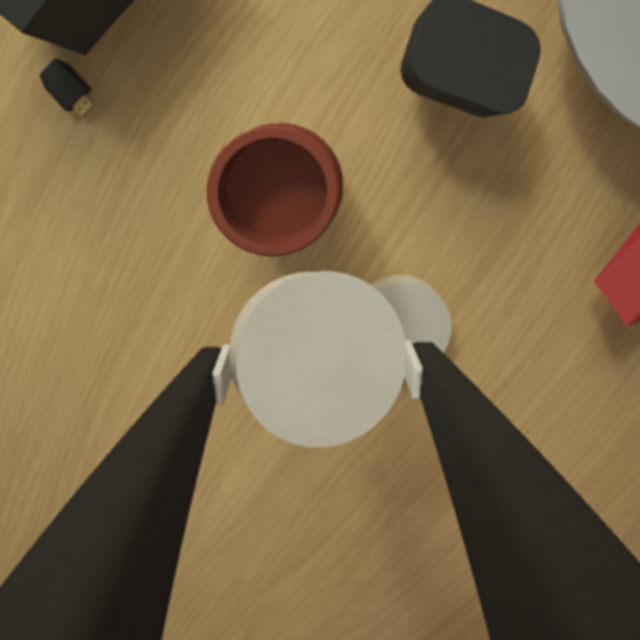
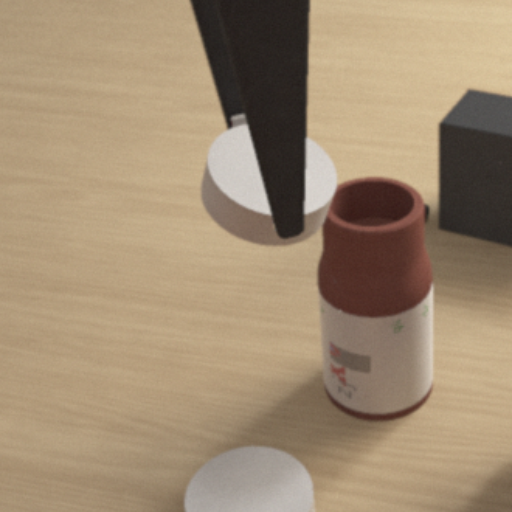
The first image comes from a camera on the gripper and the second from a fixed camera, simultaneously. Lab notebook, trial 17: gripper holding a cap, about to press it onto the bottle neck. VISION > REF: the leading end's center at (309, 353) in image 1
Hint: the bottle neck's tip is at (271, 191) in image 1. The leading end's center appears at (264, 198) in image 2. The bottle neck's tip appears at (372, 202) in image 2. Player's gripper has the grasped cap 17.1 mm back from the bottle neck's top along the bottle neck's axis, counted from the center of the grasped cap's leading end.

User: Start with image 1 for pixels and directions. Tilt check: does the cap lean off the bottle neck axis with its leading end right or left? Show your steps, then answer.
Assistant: Leading end at (309, 353)
10 mm back along its center line: (320, 359)
If it were straight, that would be at (309, 368)
The difference has a component of 11.5 px right
At about 4.2 px/mm, that's 11.5 / 4.2 = 2.7 mm
Its tail end leans asin(2.7 / 10) = 16° that way, so its leading end points left
Final answer: Left
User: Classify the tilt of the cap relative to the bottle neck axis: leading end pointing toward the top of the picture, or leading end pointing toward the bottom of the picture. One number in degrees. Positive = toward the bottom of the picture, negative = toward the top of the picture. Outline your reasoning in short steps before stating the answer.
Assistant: Leading end at (309, 353)
10 mm back along its center line: (320, 359)
If it were straight, that would be at (309, 368)
The difference has a component of 8.5 px toward the top of the picture
At about 3.9 px/mm, that's 8.5 / 3.9 = 2.2 mm
Its tail end leans asin(2.2 / 10) = 13° that way, so its leading end points toward the bottom of the picture
Final answer: 13
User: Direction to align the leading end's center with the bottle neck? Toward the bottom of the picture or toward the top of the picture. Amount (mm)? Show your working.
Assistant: Leading end at (309, 353), bottle neck at (271, 191)
Gap along the axis ≈ 17.1 mm
Pushed straight on, it lands at (310, 332)
Its miss has a component of 141.7 px toward the bottom of the picture
Scale that way ≈ 3.55 px/mm
Offset = 141.7 / 3.55 = 39.9 mm
Final answer: Up, 39.9 mm
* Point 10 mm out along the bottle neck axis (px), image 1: (268, 194)
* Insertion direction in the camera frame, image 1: [-0.02, -0.41, 0.91]
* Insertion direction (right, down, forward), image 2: [0.06, 0.89, 0.46]
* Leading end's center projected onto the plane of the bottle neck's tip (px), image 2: (268, 242)
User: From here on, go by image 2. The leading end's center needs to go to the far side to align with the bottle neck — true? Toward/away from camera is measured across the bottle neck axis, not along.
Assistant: Yes
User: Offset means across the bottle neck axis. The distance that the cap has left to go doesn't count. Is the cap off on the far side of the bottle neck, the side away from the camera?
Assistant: No
